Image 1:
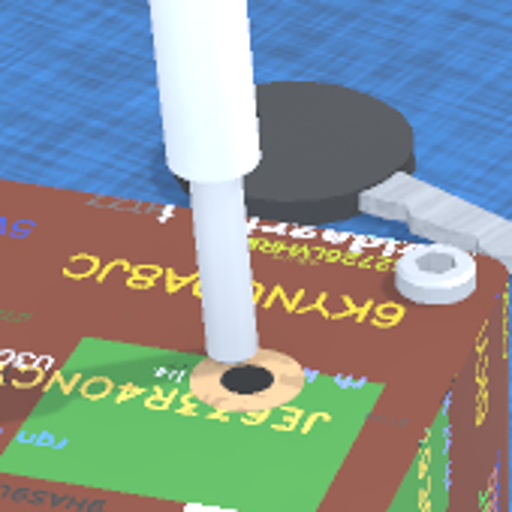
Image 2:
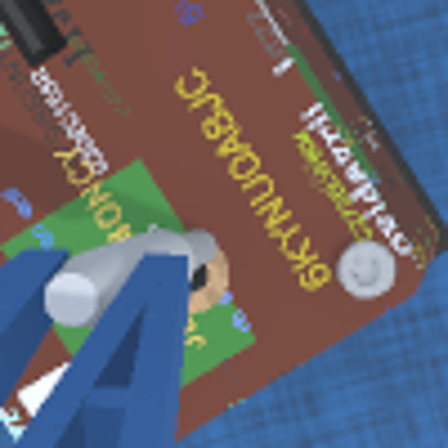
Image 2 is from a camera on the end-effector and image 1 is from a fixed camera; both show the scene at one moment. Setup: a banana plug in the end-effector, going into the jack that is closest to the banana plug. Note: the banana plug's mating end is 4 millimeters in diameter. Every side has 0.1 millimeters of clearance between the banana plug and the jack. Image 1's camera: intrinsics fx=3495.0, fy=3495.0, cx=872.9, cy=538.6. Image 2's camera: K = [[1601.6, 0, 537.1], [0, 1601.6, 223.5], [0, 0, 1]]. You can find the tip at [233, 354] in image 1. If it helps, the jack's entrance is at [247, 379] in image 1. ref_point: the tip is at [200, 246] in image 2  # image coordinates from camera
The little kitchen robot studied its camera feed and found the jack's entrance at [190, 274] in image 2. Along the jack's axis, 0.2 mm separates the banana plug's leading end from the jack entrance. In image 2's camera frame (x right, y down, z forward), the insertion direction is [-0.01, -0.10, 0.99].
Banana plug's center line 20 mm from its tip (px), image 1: [211, 135]
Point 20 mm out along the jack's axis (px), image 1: [236, 159]
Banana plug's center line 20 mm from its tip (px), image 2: [156, 264]
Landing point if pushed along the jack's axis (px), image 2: [201, 246]
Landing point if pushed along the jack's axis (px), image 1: [233, 356]

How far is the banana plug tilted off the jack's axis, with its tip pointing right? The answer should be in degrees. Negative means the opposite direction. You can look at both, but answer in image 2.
+2

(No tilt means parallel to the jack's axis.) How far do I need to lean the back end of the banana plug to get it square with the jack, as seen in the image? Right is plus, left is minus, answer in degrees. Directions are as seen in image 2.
2°

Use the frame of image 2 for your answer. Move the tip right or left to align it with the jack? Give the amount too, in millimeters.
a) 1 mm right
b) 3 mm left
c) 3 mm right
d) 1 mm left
d

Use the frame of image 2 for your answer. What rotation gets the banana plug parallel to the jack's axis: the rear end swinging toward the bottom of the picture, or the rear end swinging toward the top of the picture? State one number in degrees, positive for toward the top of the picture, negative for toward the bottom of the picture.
-1

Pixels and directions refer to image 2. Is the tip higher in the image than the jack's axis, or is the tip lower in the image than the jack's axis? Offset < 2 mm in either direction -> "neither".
Higher

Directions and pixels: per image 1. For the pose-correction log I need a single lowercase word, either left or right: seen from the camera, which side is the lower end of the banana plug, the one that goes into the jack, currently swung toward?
right

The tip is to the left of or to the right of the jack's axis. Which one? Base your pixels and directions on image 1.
Left

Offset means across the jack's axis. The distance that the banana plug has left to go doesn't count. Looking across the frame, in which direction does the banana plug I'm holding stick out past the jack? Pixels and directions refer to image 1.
To the left.
